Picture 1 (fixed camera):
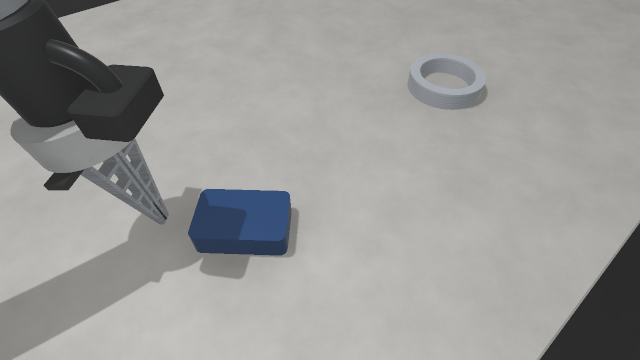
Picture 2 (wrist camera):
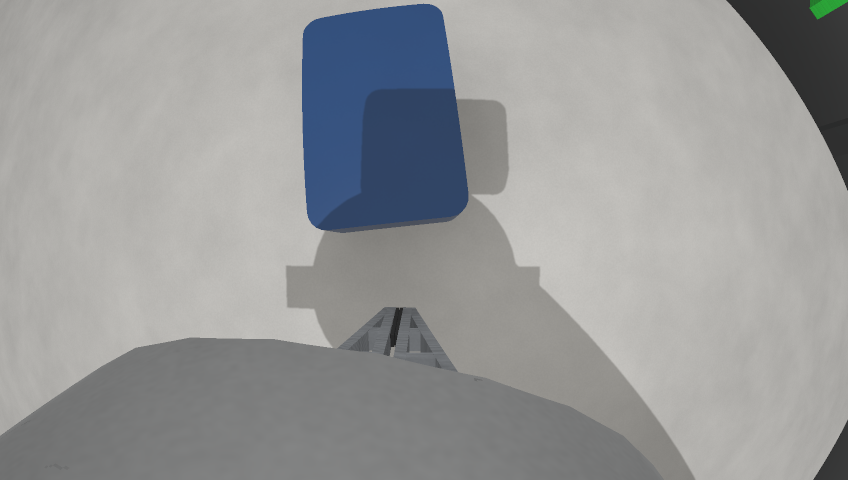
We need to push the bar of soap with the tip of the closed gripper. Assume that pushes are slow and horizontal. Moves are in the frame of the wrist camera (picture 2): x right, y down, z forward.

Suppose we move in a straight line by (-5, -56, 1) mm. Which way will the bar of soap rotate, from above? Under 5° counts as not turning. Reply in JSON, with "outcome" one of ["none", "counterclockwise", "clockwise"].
{"outcome": "none"}
